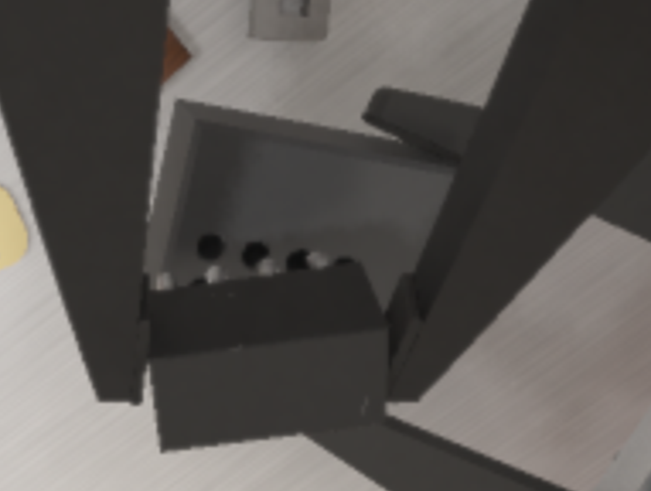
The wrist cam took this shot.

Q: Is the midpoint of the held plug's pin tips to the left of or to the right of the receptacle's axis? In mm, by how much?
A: Left, 8 mm
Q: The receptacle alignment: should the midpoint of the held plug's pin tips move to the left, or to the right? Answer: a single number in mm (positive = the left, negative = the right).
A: -8
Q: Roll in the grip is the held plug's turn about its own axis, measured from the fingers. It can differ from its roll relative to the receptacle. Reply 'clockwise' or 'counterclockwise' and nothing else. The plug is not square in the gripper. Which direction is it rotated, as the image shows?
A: counterclockwise
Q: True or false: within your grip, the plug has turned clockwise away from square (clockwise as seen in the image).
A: False
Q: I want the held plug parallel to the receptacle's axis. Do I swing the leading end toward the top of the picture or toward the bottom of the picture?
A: Down
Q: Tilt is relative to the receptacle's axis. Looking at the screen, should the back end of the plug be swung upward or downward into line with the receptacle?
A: upward
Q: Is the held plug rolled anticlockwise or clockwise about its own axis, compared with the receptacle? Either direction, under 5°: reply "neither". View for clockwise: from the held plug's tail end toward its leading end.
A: Anticlockwise
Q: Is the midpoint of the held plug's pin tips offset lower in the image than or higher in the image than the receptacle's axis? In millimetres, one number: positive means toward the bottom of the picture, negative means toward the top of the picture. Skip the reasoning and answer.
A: -3
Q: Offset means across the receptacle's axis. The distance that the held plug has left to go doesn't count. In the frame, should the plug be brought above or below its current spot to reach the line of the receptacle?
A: Below
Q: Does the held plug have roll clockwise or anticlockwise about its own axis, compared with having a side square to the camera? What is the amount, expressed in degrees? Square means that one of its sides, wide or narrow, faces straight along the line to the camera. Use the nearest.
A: Clockwise, 10.0°
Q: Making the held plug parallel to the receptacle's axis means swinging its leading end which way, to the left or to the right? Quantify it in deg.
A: Left, 1.4°
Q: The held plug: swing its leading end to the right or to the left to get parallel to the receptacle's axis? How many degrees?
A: Left, 1.4°
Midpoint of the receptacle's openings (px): (272, 281)
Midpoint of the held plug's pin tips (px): (242, 292)
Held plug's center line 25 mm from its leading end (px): (268, 384)
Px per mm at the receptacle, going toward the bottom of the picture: 5.6
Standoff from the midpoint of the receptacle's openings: 16 mm
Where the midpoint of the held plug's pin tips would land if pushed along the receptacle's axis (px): (225, 264)
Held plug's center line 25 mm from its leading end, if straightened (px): (276, 345)
